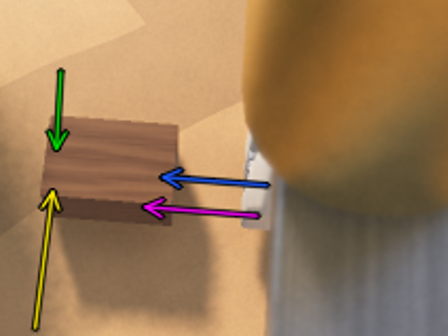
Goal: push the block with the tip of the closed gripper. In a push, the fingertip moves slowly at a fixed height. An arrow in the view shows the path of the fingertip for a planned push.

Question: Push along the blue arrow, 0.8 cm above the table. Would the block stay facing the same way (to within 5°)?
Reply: Yes.
